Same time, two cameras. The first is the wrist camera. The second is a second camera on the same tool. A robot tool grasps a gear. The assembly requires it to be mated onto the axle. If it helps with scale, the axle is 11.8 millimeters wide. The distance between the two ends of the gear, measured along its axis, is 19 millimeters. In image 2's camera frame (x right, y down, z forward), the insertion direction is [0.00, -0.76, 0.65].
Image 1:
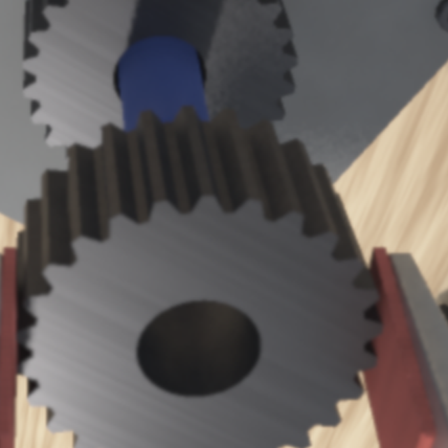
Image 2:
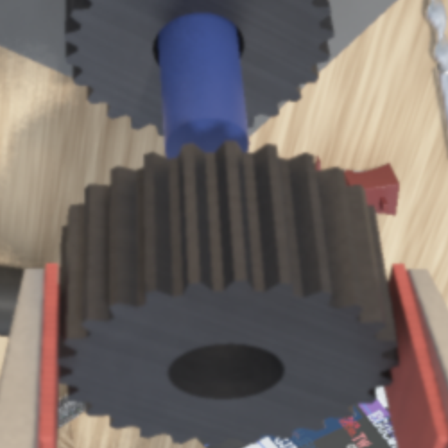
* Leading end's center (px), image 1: (180, 248)
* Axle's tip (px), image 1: (170, 154)
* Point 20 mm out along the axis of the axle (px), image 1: (183, 247)
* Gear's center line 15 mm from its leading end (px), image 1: (194, 326)
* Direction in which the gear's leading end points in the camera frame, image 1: [-0.02, -0.52, 0.85]
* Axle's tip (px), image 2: (207, 147)
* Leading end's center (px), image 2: (217, 240)
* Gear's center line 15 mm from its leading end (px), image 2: (224, 342)
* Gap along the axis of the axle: 18 mm
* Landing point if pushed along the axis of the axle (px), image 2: (208, 138)
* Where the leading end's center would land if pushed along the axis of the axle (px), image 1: (169, 166)
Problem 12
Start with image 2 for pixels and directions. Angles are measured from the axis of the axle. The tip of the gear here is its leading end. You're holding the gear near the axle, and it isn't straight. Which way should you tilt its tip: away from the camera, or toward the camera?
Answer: away
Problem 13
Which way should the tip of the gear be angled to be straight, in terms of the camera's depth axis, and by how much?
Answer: Away from the camera, 3°
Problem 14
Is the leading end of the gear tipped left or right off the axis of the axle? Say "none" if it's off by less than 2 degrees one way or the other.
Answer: none
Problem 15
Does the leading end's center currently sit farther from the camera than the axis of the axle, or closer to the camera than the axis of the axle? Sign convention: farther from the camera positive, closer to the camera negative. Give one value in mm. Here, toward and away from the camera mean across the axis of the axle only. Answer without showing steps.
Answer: -2
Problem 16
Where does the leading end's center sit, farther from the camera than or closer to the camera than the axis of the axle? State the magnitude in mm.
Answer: Closer, 2 mm
